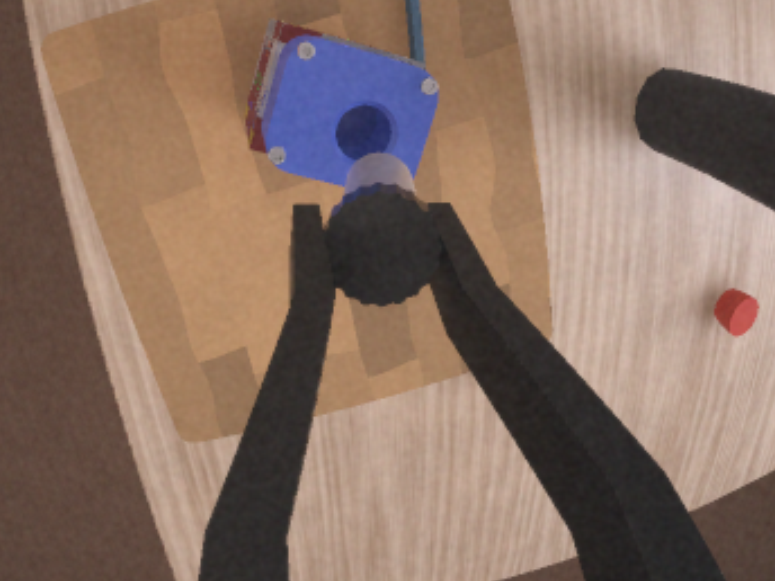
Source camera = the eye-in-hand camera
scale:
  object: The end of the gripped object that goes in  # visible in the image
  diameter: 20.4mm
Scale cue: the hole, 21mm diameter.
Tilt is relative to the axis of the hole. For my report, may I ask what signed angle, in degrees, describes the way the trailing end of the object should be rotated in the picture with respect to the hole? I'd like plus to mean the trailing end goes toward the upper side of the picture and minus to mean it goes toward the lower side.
-3.1°
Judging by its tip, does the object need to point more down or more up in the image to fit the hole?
up
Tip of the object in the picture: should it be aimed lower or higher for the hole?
higher
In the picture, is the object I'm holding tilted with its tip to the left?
No
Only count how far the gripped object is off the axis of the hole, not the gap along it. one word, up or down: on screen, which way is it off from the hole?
down
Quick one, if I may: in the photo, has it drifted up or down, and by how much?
Down, 7 mm
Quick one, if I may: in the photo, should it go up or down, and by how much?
Up, 7 mm
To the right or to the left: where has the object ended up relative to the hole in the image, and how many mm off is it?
To the left, 4 mm
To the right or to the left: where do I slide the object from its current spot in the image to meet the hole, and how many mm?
To the right, 4 mm
